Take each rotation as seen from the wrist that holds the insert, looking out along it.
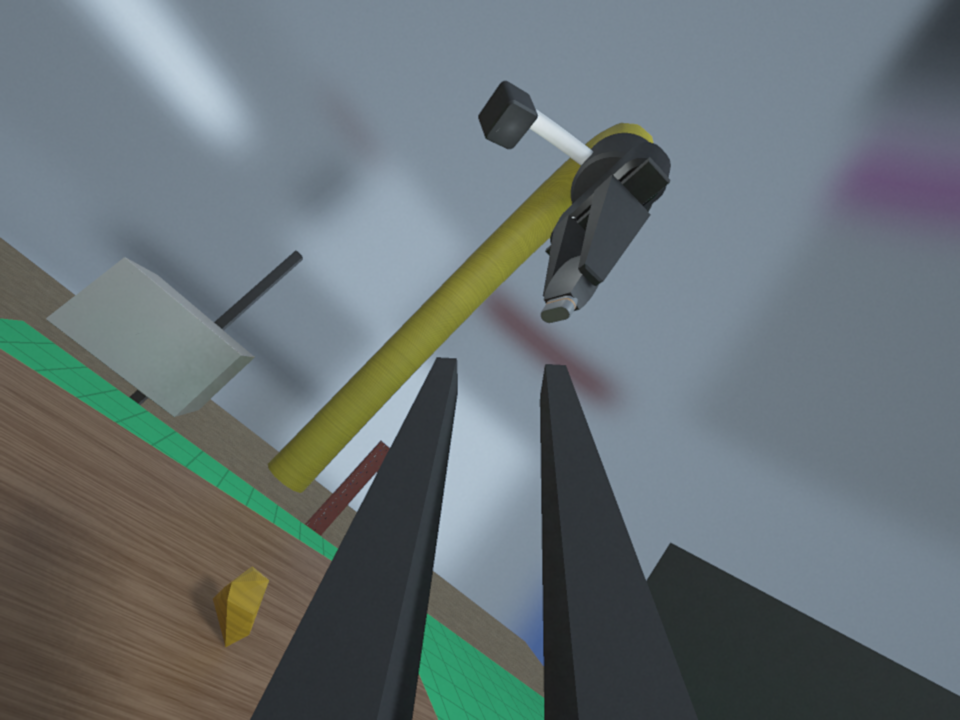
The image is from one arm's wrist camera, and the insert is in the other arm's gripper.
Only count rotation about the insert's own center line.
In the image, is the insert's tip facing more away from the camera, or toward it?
Toward

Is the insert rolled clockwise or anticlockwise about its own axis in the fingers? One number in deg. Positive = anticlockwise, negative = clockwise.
19
